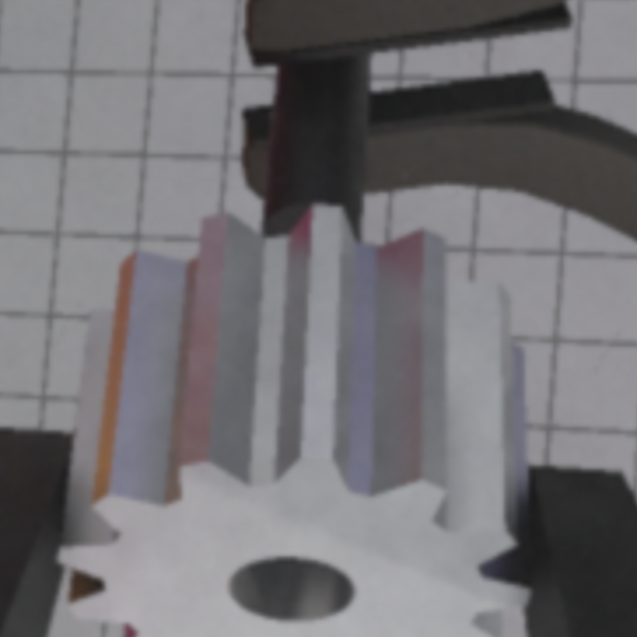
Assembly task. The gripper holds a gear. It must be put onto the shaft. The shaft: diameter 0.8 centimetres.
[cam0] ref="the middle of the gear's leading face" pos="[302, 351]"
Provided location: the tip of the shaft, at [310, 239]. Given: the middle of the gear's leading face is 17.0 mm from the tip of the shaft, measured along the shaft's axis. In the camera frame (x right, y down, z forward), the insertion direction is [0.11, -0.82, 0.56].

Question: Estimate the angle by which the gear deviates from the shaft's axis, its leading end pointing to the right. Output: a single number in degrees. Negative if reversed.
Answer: -1
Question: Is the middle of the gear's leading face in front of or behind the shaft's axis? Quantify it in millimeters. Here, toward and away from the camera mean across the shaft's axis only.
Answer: in front, 7 mm
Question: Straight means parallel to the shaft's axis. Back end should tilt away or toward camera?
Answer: toward
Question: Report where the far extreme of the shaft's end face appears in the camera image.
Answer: [308, 273]
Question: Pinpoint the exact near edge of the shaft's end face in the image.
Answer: [313, 204]
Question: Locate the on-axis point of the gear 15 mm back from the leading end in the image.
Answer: [294, 530]
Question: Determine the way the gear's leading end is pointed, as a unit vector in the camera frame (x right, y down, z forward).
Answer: [0.09, -0.84, 0.54]
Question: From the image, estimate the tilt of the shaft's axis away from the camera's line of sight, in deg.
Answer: 47°
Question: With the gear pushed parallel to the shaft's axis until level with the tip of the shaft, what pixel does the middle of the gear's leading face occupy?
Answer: [316, 179]
